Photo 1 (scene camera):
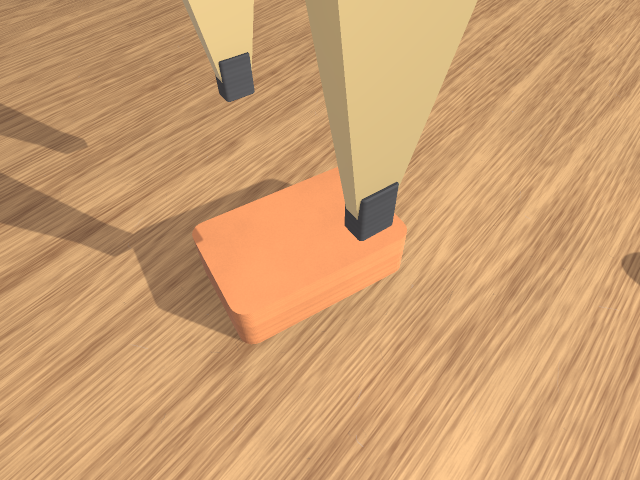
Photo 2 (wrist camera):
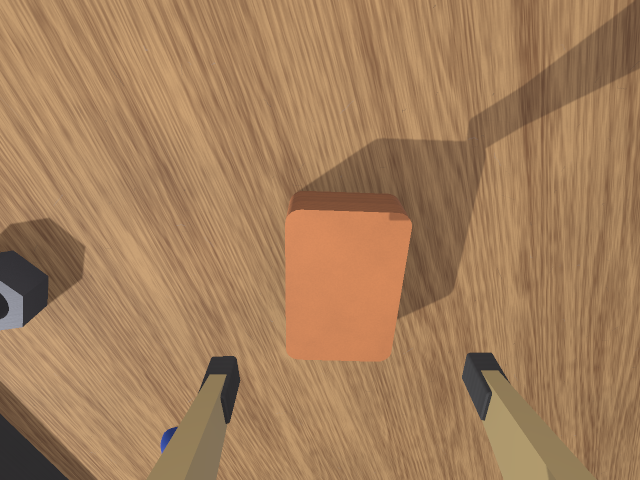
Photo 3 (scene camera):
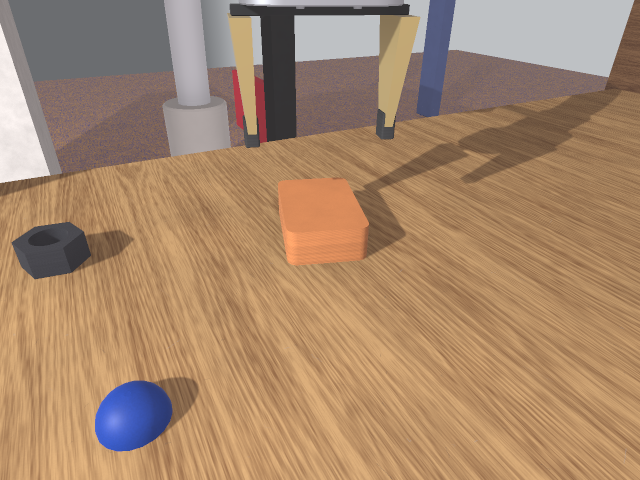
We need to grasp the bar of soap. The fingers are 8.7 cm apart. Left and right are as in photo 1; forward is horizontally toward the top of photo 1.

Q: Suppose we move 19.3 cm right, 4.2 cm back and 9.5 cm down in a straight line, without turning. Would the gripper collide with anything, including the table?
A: Yes
